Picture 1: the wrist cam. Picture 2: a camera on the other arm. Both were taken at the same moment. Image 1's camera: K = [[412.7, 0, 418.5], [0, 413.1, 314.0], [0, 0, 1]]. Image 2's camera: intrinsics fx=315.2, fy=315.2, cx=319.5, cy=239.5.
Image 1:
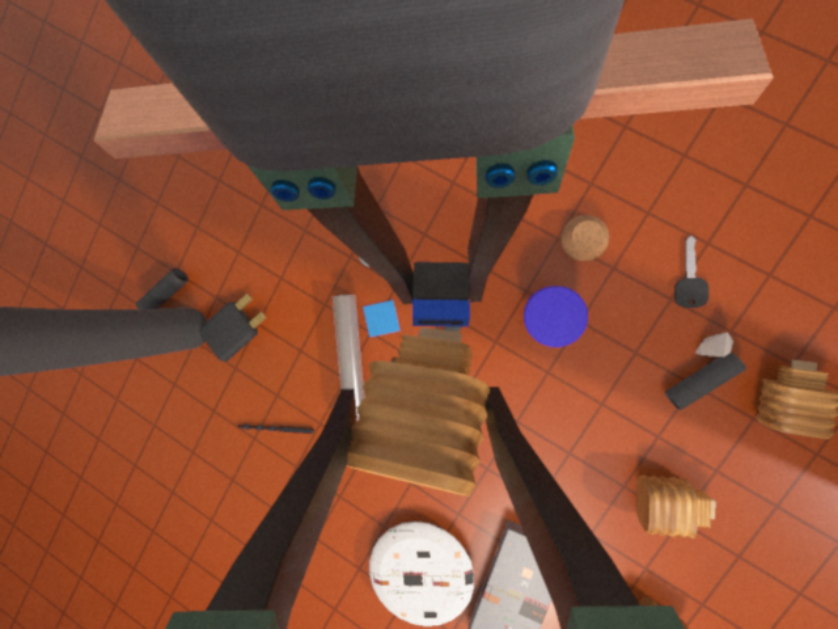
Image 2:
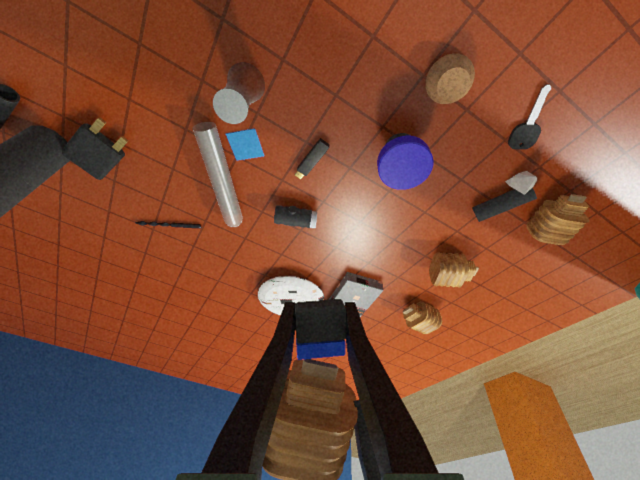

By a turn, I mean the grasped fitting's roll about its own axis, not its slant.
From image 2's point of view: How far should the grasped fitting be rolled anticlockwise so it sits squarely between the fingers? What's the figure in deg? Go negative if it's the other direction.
12
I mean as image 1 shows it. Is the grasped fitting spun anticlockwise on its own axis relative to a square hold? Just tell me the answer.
yes
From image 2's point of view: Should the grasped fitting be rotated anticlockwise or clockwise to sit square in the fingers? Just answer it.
anticlockwise
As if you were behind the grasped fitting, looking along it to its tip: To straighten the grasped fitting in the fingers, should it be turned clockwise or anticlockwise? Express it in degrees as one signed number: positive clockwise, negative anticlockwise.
12
